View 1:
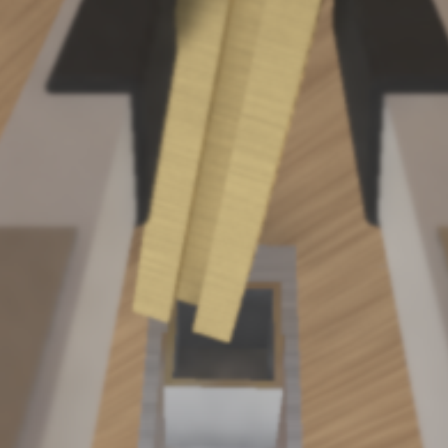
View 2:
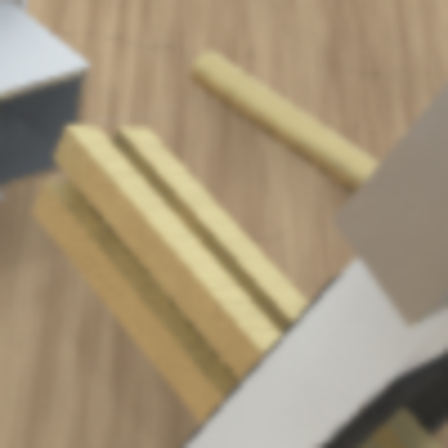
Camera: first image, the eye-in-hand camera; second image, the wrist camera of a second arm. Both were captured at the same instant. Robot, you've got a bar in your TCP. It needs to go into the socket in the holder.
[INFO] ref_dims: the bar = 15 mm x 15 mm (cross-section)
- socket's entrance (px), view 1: (224, 332)
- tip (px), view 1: (195, 284)
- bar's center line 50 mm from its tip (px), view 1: (243, 54)
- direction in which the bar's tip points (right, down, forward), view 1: [-0.16, 0.74, 0.65]
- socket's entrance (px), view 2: (34, 132)
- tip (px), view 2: (89, 170)
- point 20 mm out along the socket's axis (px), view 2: (113, 201)
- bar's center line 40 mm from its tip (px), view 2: (231, 335)
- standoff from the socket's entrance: 8 mm
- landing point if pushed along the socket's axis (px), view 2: (58, 143)
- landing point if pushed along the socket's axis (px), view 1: (194, 312)

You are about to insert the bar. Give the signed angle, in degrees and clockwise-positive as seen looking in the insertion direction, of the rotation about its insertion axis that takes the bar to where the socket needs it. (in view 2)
-14°

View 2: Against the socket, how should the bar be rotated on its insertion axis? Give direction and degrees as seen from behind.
Anticlockwise 14°

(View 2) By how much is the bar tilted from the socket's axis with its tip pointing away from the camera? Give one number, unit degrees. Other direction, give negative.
3

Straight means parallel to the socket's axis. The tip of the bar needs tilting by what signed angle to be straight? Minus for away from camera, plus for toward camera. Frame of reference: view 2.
+3°

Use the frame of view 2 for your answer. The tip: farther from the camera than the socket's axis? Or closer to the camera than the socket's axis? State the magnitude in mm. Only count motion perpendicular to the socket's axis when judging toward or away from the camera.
farther, 6 mm

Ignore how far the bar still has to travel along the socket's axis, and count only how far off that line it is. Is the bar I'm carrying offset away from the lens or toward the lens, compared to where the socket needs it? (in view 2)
It's offset away from the lens.

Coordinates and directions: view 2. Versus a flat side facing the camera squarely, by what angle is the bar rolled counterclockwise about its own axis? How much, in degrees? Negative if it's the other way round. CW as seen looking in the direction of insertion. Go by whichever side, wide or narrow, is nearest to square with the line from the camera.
36

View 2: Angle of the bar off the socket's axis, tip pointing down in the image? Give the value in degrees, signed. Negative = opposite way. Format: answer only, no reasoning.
-6

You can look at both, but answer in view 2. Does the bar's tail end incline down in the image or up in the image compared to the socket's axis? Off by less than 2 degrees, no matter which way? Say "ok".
down

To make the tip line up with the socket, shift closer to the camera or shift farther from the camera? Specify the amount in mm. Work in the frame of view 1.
closer, 3 mm

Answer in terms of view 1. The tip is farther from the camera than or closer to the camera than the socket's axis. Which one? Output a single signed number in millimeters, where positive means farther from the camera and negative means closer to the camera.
3

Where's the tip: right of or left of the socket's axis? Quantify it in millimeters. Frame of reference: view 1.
left, 5 mm

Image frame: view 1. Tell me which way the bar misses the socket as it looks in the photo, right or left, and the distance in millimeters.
Left, 5 millimeters
